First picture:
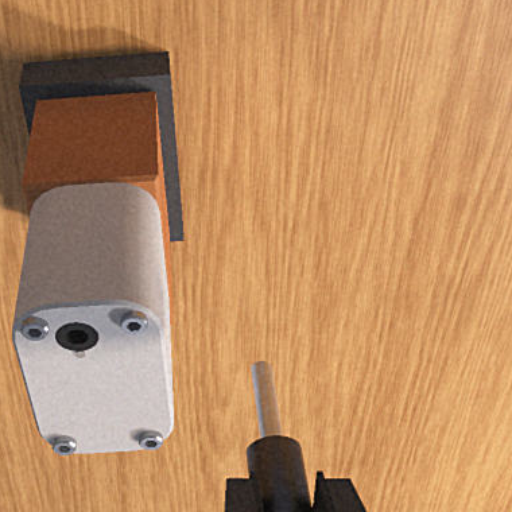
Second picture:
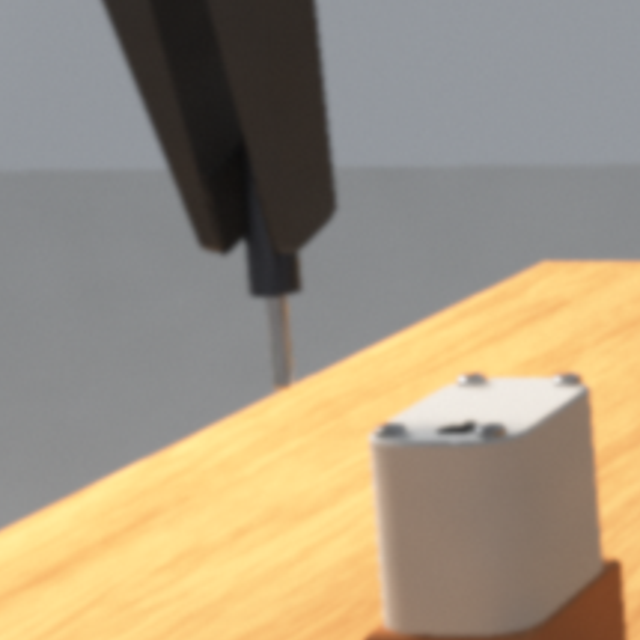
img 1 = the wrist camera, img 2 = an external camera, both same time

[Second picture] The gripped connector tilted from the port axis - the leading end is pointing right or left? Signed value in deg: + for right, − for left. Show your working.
Leading end at (283, 388)
20 mm back along its center line: (274, 281)
If it were straight, that would be at (274, 281)
The difference has a component of 0.0 px left
At about 5.56 px/mm, that's 0.0 / 5.56 = 0.0 mm
Its rear end leans asin(0.0 / 20) = 0° that way
Answer: 0
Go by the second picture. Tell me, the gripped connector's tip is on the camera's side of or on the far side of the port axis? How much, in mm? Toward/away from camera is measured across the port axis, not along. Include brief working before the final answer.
The second picture: leading end at (283, 388), port at (459, 429)
The first picture: leading end at (260, 365), port at (77, 336)
Let g be the gap along the axis, d the offset away from the second picture's camera, and s the offset to the right in the second picture
s ≈ -30.9 mm
In the second picture it looks 10.3 mm out along the axis: 0.97 g + 0.22 d + 0.01 s = 10.3
In the first picture it looks 35.6 mm across the axis (right is positive): 0.57 d - 0.82 s = 35.6
Solving: g = 6.9 mm, d = 18.0 mm
Answer: far side, 18.0 mm
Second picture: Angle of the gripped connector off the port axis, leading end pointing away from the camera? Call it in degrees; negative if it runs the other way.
0
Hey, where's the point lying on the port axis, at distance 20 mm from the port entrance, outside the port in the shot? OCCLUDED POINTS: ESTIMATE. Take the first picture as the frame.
(70, 427)
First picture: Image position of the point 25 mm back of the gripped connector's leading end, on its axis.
(279, 490)
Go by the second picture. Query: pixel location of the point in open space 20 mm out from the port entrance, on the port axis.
(451, 320)
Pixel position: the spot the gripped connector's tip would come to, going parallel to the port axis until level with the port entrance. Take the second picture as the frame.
(286, 423)
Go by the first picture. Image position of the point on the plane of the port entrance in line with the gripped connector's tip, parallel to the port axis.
(256, 337)
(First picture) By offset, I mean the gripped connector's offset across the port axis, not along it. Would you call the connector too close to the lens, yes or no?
No
